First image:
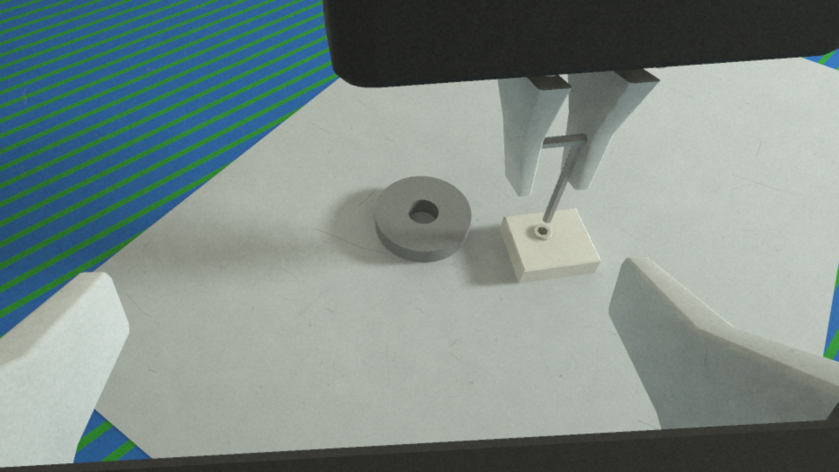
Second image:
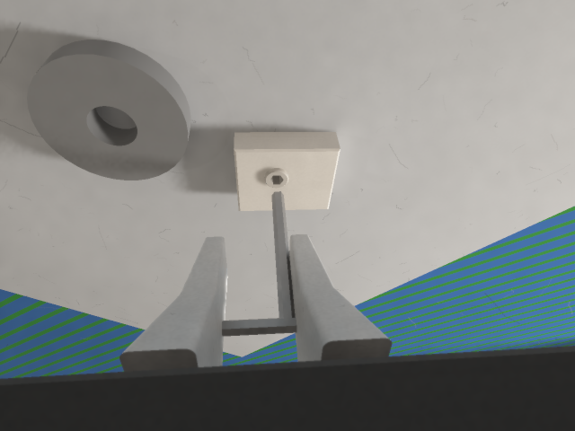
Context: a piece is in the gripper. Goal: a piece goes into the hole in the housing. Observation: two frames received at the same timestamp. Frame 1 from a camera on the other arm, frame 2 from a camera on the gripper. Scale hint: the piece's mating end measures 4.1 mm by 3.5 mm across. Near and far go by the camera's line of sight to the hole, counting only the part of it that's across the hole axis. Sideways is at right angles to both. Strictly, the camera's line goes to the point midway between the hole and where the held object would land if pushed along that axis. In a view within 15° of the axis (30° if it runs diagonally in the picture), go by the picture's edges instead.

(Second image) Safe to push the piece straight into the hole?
Yes. It's lined up and straight, so slide it straight in.
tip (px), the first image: (546,220)
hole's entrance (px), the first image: (542,230)
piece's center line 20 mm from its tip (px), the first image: (559,188)
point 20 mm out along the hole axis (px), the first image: (555,201)
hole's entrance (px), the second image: (276,180)
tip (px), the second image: (277,194)
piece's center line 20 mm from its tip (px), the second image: (281,242)
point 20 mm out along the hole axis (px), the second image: (280,224)
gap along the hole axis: 7.3 mm
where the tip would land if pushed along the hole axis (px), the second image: (276,179)
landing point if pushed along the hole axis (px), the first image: (542,230)
